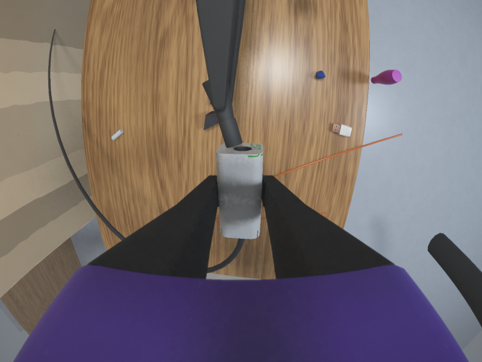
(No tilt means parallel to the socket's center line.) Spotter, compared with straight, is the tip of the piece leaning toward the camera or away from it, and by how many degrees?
Toward the camera, 7°

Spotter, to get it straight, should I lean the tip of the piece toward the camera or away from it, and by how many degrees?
Away from the camera, 7°

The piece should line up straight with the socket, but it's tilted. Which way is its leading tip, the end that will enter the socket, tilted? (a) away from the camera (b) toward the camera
b

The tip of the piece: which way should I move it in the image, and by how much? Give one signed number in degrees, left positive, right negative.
16°

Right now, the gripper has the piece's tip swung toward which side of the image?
Right

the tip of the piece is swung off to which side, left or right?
right

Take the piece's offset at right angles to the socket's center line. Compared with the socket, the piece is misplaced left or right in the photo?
Left

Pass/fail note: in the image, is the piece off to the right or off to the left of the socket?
Off to the left

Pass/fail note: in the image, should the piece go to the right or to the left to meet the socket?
To the right
